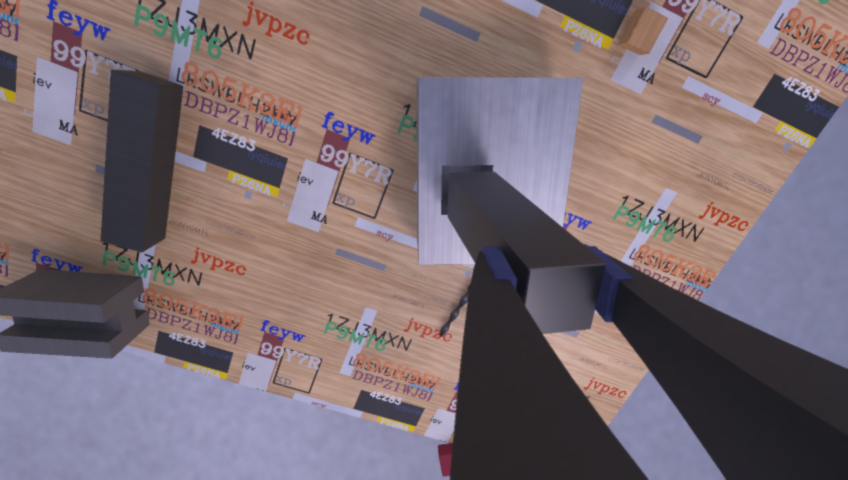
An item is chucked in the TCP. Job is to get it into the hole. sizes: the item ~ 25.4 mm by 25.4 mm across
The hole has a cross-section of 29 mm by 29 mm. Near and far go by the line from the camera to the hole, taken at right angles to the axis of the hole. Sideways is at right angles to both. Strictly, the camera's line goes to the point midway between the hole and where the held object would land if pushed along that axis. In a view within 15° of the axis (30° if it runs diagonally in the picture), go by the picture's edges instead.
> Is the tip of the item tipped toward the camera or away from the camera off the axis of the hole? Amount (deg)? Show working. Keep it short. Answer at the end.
Tip at (470, 194)
50 mm back along its center line: (501, 230)
If it were straight, that would be at (487, 222)
The difference has a component of 14.5 px away from the camera
At about 2.1 px/mm, that's 14.5 / 2.1 = 6.9 mm
Its tail end leans asin(6.9 / 50) = 8° that way, so its tip points toward the camera
=> Toward, 8 degrees

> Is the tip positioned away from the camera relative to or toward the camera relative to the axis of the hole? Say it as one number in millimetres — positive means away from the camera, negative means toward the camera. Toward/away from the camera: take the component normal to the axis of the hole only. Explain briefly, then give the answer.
Tip at (470, 194), hole at (466, 190)
Gap along the axis ≈ 7.3 mm
Pushed straight in, it lands at (468, 191)
Its miss has a component of 1.4 px away from the camera
Scale that way ≈ 1.67 px/mm
Offset = 1.4 / 1.67 = 0.8 mm
=> 0.8

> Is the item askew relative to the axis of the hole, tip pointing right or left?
Left

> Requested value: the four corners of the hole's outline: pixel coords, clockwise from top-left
(441, 165), (493, 165), (490, 214), (440, 214)

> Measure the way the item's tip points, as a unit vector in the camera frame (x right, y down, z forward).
[-0.16, -0.42, 0.89]

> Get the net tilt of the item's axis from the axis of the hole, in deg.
9 degrees
